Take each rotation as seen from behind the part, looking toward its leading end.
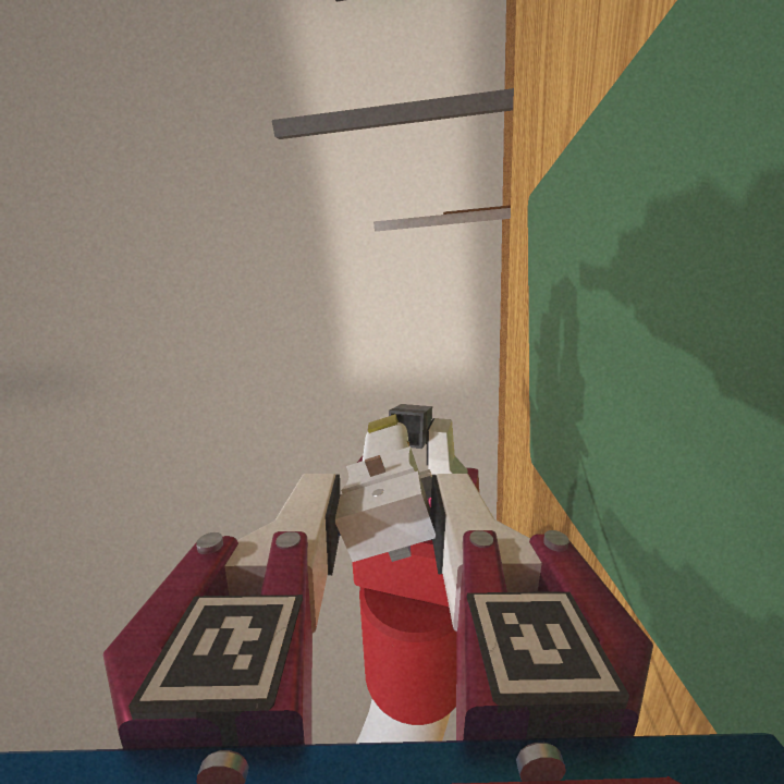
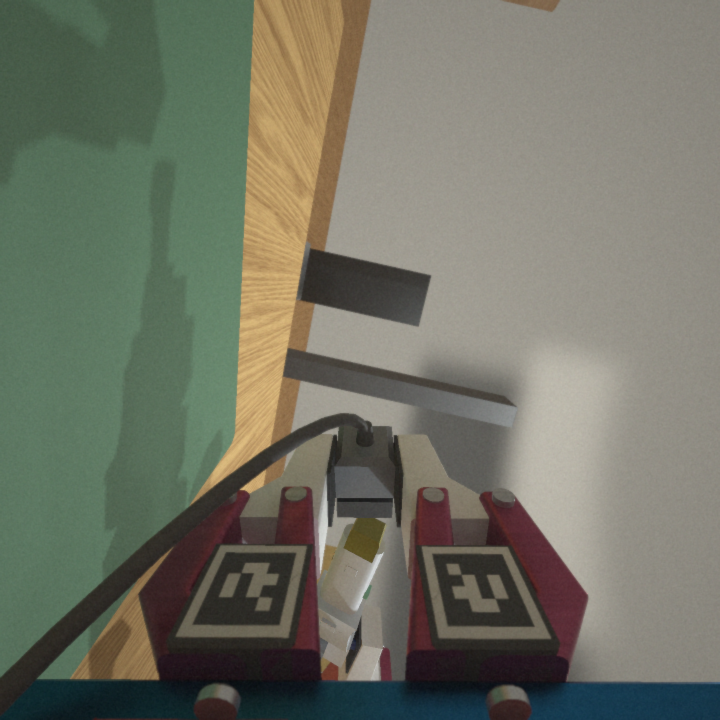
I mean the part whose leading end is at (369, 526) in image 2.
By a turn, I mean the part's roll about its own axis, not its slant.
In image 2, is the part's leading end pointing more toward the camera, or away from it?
toward
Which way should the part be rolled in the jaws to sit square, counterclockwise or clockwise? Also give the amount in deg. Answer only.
clockwise, 18.8°
